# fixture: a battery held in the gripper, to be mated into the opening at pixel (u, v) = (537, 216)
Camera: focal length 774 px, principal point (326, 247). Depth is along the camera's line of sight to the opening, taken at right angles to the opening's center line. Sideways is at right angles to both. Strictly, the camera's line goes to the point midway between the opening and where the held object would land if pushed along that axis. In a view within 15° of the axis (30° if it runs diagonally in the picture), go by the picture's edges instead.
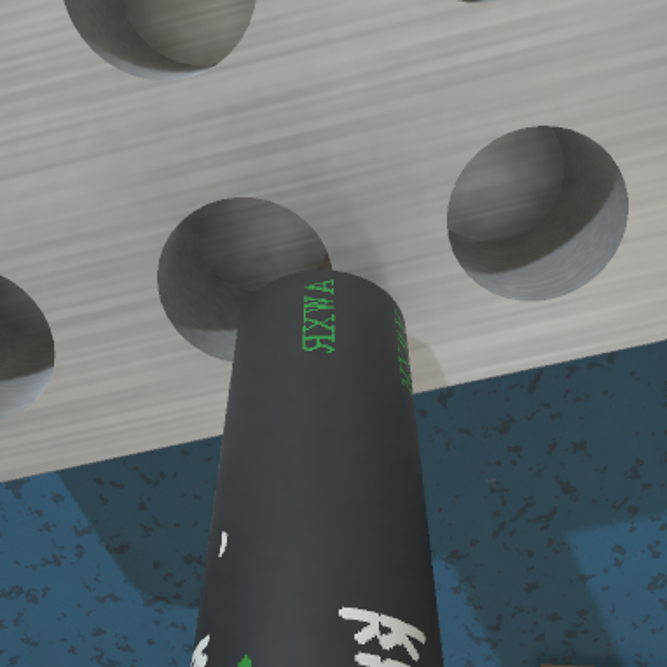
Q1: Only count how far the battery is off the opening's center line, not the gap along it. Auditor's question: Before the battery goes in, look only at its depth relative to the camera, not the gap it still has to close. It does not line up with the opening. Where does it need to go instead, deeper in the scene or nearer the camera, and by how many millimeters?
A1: Nearer the camera, 3 mm
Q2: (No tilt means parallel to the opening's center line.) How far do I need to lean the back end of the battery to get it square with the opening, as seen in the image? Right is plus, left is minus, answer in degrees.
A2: 8°
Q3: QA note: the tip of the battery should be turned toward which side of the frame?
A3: Left
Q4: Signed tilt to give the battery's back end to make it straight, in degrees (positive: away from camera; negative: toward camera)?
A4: -19°
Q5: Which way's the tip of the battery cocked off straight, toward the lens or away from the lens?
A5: Toward
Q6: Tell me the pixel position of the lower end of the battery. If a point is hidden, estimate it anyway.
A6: (321, 332)
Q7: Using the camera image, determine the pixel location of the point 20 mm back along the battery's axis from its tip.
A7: (320, 465)
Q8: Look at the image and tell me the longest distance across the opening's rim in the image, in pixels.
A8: 186 px
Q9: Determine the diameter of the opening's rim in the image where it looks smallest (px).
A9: 170 px
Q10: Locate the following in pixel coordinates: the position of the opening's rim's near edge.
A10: (509, 132)
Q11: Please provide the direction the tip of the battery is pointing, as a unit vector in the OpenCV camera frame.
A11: [0.00, -0.61, 0.79]
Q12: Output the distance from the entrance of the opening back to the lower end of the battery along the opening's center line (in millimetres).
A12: 4 mm
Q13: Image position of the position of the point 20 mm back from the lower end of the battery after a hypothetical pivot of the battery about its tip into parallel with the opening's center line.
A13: (320, 412)
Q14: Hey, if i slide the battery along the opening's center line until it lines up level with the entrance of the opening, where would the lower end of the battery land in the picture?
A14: (322, 319)
